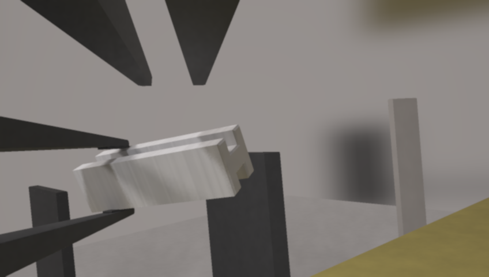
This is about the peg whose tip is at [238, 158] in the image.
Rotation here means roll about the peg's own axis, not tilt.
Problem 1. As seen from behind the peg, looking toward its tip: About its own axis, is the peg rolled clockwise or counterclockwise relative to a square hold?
Clockwise
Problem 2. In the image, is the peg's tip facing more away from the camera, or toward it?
Toward
